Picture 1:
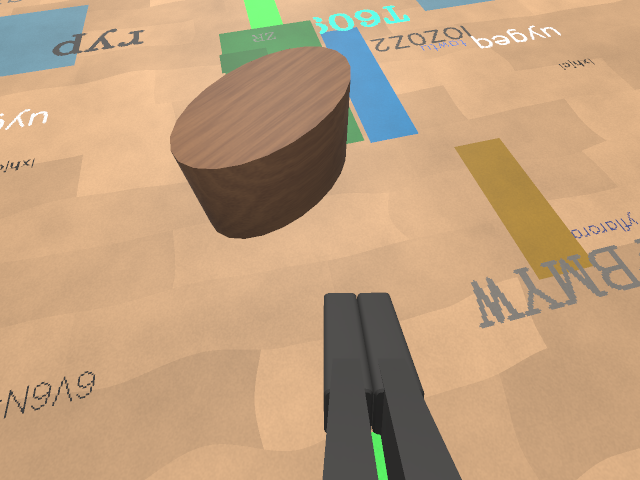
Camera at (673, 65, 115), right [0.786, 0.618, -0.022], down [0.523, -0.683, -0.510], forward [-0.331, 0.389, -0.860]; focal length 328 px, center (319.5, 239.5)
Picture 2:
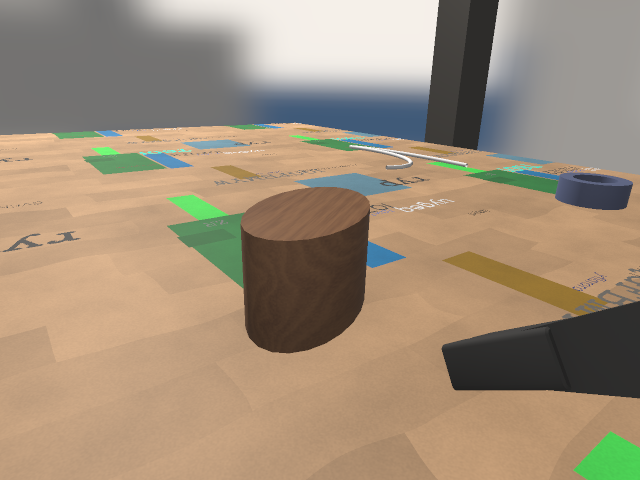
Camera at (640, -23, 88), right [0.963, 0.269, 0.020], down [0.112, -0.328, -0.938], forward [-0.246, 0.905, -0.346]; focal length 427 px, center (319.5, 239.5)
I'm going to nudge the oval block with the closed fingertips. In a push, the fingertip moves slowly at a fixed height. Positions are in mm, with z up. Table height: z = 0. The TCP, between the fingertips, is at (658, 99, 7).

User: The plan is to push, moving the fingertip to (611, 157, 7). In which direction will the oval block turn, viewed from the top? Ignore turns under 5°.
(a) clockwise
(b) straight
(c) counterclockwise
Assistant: c
